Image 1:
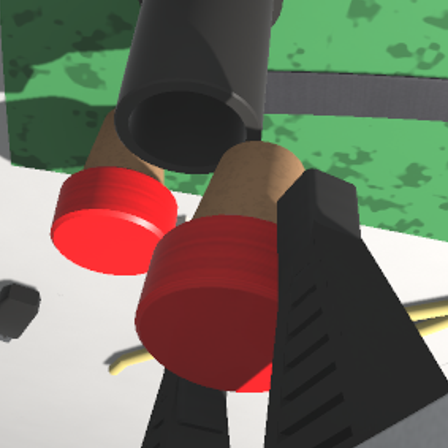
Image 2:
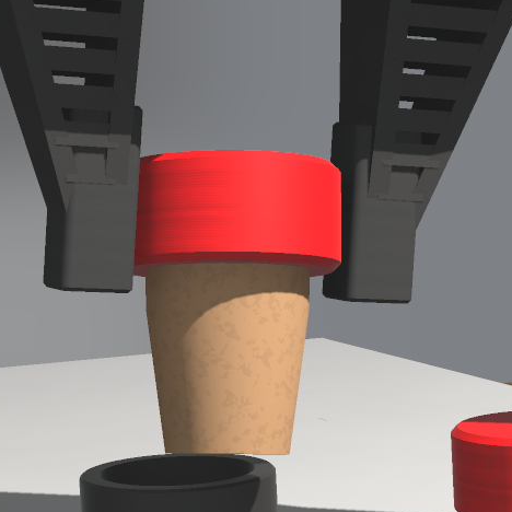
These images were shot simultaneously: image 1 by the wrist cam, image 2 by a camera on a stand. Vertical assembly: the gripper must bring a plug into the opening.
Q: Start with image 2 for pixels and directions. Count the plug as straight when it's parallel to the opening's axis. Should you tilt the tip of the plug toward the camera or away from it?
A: away
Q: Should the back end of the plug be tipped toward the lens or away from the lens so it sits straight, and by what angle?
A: Toward the lens, 10.4°
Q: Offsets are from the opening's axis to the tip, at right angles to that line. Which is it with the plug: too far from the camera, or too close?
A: Too close to the camera, 13.4 mm.
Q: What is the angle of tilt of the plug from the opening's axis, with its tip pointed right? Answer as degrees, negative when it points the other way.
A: -3.3
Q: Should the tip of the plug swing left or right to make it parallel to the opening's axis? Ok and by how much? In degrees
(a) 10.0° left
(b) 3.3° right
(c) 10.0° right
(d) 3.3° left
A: b
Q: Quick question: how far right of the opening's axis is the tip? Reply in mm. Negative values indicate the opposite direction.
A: 6.8
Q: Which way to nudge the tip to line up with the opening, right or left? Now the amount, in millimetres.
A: Left, 6.8 mm
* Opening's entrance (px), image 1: x=187, y=131
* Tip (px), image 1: x=261, y=174
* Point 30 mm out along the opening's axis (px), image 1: x=165, y=277
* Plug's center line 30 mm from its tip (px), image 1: x=236, y=305
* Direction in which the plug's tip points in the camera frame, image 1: [0.13, -0.79, 0.59]
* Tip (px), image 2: x=227, y=453
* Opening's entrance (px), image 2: x=176, y=470
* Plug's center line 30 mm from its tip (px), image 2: x=227, y=223
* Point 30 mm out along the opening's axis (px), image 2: x=164, y=251
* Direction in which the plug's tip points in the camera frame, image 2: [-0.01, 0.99, -0.10]
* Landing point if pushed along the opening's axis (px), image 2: x=229, y=487
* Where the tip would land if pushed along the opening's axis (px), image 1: x=263, y=155
